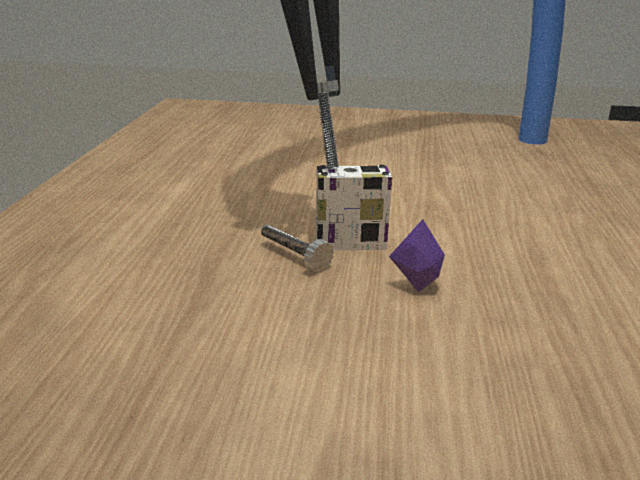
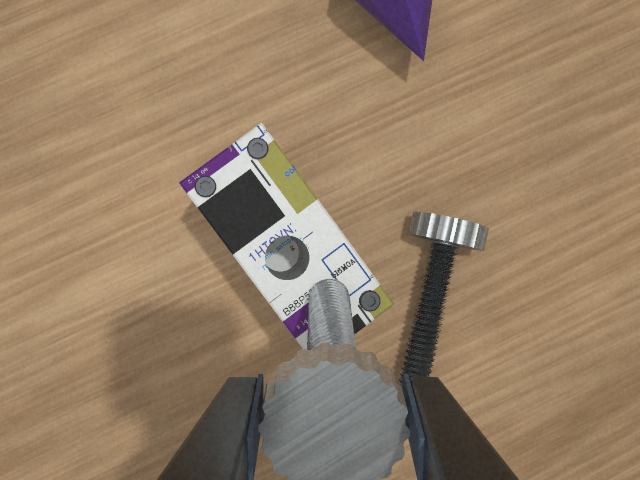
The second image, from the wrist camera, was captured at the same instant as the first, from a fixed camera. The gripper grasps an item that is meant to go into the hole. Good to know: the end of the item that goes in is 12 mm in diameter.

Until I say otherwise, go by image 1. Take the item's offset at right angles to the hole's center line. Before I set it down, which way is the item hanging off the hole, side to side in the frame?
Left

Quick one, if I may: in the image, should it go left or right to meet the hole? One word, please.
right

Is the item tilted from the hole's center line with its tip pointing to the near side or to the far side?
Near side

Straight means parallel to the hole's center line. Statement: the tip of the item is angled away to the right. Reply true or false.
true

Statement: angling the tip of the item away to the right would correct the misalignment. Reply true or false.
false

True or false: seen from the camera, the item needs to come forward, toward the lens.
False

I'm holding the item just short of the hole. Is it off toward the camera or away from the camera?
It's off toward the camera.
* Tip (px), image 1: [333, 168]
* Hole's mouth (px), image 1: [350, 170]
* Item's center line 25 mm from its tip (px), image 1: [329, 140]
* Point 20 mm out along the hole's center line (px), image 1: [351, 149]
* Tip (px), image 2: [329, 297]
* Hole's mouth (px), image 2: [287, 257]
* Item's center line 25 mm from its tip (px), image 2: [330, 329]
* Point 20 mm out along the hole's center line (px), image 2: [291, 260]
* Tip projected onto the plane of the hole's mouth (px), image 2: [328, 296]
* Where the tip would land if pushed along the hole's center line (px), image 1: [332, 171]

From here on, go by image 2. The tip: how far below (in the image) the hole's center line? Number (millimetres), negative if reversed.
11.2

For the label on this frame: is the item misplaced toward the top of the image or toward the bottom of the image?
Bottom
